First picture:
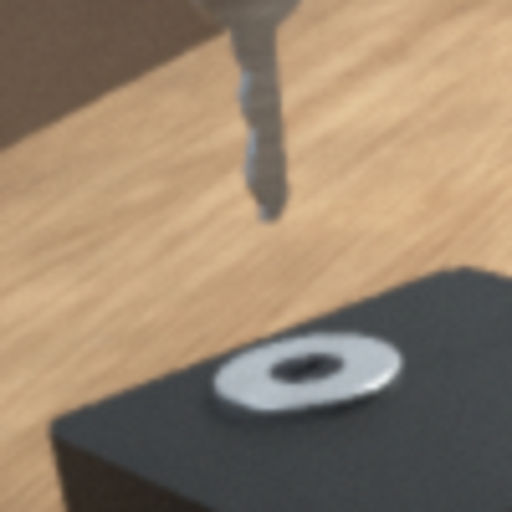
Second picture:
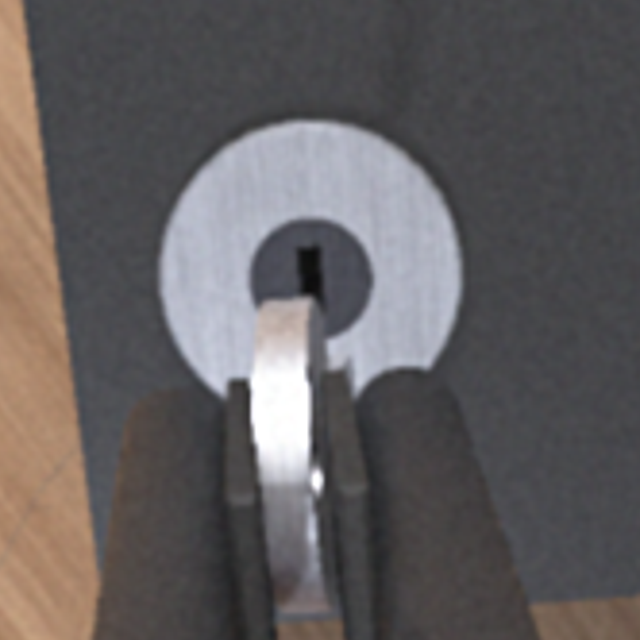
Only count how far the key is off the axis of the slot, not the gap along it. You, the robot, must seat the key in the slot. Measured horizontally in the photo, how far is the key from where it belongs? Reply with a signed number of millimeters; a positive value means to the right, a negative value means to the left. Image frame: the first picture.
-2.6 mm
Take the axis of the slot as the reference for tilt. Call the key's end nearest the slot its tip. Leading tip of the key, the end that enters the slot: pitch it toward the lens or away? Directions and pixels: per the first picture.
Away
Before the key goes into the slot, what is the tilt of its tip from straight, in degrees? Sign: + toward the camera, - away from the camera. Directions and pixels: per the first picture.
+7°
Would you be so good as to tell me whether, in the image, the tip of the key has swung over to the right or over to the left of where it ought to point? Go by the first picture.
It has swung 4° over to the left.
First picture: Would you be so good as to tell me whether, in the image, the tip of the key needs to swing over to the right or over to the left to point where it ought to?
It needs to swing 4° over to the right.
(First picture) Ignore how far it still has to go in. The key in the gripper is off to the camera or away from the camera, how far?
To the camera, 5.0 mm.
